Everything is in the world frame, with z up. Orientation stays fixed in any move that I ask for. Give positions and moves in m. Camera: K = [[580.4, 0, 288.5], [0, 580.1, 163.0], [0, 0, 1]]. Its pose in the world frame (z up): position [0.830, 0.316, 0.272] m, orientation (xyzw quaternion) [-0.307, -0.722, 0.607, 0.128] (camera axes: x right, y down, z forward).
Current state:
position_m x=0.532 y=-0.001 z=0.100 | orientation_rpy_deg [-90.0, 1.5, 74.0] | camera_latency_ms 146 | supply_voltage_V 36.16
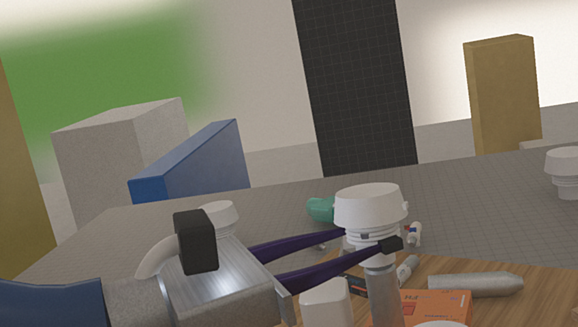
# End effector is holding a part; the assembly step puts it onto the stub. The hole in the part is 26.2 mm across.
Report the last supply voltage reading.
36.16 V
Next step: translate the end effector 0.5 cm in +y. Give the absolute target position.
x=0.532 y=0.004 z=0.100
